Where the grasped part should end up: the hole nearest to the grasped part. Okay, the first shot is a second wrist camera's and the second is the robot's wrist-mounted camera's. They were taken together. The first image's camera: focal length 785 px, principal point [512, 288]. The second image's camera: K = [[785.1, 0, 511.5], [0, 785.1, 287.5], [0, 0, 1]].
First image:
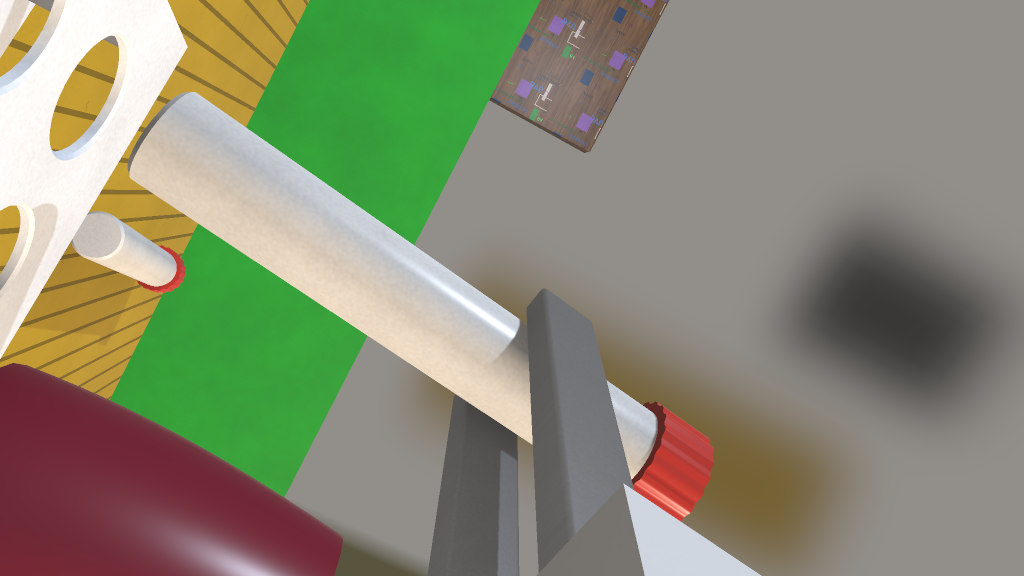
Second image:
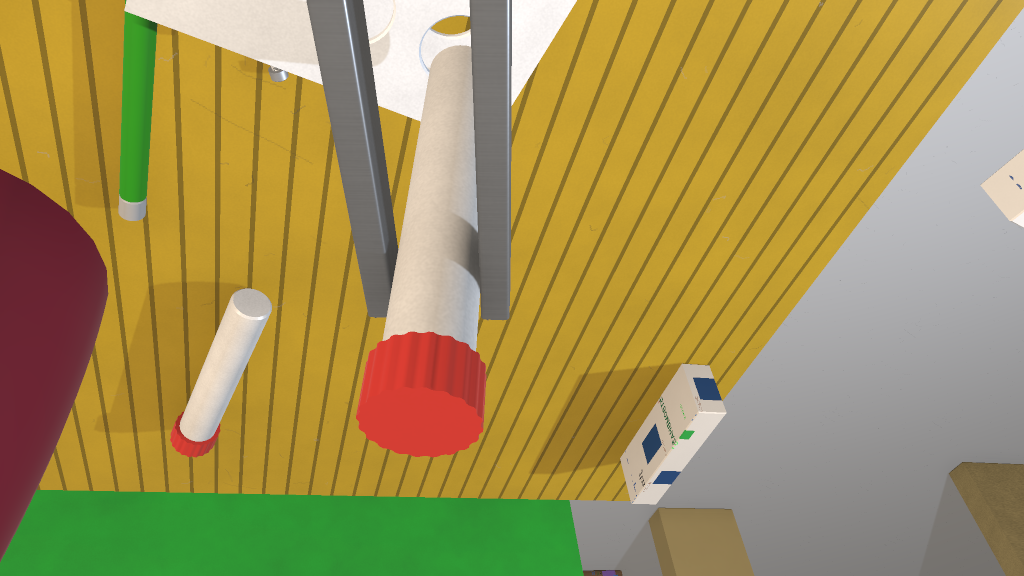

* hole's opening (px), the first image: [93, 98]
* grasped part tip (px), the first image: [159, 132]
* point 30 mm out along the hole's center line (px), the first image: [261, 183]
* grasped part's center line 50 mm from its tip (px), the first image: [405, 299]
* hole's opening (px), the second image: [459, 52]
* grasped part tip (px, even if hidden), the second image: [462, 72]
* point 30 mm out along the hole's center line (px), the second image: [468, 112]
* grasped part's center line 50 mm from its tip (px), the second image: [448, 189]
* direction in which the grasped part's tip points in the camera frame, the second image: [0.02, -0.73, 0.68]
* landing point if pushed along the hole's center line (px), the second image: [459, 50]
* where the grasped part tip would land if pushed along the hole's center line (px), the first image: [91, 98]

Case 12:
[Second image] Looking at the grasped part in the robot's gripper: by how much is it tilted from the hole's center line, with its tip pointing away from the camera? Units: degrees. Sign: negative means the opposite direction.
+1

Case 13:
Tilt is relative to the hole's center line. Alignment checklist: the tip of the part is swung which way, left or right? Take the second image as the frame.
right

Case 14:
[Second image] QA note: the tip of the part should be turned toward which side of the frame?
Left
